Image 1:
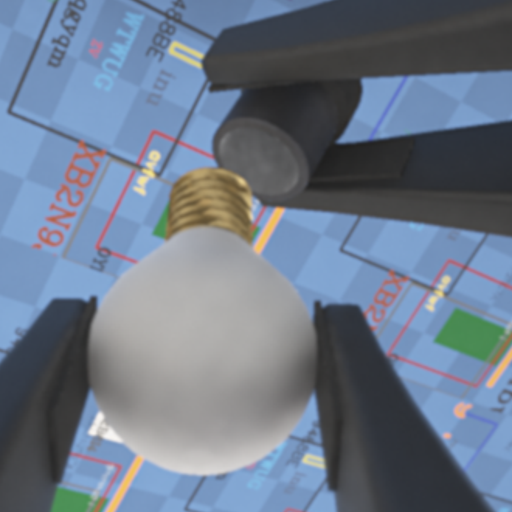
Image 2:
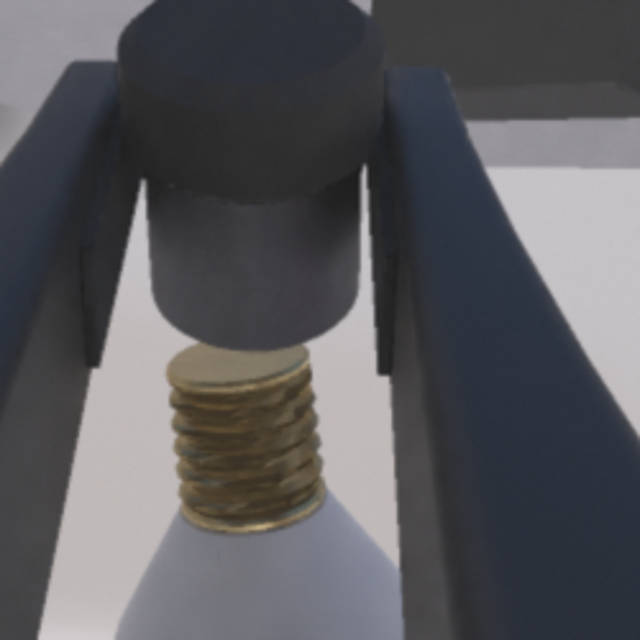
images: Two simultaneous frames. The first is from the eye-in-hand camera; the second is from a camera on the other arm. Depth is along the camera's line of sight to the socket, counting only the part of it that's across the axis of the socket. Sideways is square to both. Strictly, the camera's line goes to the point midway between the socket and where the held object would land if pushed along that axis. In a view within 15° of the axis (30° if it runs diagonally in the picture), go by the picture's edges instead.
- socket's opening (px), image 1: (258, 162)
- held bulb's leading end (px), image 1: (211, 196)
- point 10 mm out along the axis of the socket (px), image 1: (234, 200)
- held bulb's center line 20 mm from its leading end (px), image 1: (206, 288)
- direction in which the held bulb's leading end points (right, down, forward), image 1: [0.04, -0.75, 0.66]
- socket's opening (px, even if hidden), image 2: (255, 284)
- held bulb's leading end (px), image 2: (237, 356)
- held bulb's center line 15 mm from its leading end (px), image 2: (254, 510)
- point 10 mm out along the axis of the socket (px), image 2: (257, 371)
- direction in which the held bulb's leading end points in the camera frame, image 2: [-0.11, -0.99, -0.10]
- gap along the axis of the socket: 11.2 mm
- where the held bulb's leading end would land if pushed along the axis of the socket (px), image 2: (234, 260)
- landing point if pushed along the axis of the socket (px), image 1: (238, 153)

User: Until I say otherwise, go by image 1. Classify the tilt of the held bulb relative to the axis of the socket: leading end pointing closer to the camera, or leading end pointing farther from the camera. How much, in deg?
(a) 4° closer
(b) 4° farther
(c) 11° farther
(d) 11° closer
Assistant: c

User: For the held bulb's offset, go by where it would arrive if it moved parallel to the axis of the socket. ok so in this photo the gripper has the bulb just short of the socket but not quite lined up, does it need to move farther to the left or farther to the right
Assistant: farther to the right

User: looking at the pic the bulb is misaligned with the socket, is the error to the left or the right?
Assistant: to the left

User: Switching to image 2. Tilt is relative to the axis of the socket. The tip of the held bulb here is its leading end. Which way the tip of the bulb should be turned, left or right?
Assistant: It should be turned to the right.
